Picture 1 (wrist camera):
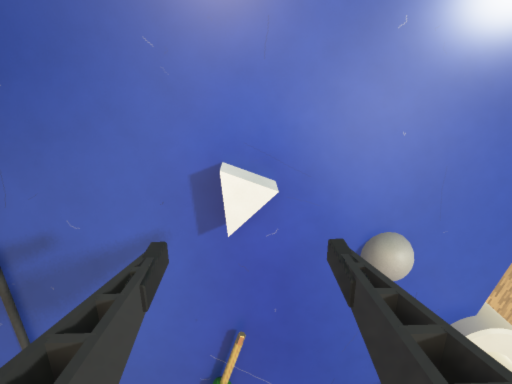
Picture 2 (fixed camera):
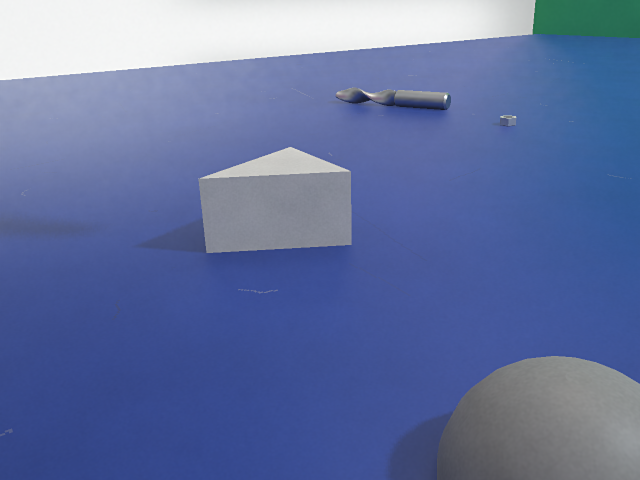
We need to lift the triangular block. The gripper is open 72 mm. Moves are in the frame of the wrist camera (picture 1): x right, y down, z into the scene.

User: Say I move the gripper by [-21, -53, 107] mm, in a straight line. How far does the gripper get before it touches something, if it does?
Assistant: About 112 mm
